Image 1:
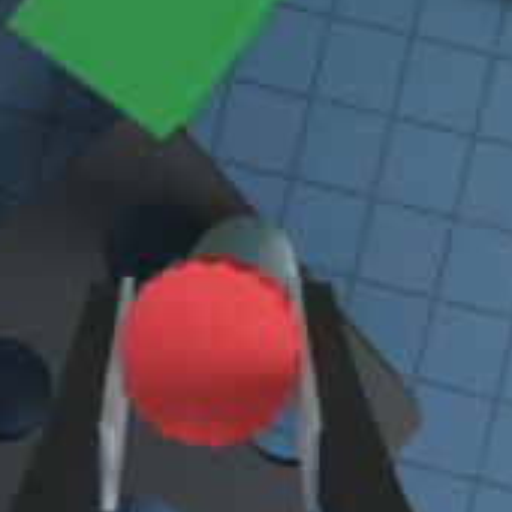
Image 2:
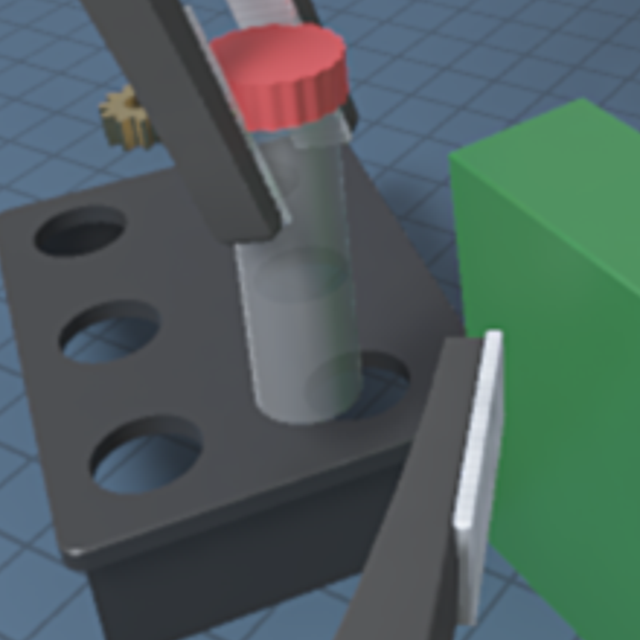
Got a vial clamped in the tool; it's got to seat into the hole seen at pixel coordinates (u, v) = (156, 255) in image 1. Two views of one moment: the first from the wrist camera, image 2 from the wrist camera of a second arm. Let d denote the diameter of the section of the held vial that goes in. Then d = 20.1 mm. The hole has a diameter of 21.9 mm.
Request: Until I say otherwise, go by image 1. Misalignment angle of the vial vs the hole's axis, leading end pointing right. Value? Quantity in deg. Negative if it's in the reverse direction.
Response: 3
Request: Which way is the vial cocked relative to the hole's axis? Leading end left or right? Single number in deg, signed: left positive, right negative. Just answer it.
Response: -3
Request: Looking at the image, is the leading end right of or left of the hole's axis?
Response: right
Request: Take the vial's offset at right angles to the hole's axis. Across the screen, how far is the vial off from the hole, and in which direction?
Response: 18.5 mm to the right
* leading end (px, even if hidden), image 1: (245, 267)
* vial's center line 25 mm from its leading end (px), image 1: (234, 290)
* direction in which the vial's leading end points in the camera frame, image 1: [0.10, 0.01, 0.99]
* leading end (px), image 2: (310, 394)
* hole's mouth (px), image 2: (357, 384)
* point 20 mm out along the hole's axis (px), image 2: (345, 306)
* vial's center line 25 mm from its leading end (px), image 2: (297, 284)
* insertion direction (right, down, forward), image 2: [0.04, 0.88, 0.48]
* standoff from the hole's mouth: 13.1 mm
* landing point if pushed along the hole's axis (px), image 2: (318, 445)
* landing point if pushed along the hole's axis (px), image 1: (246, 256)
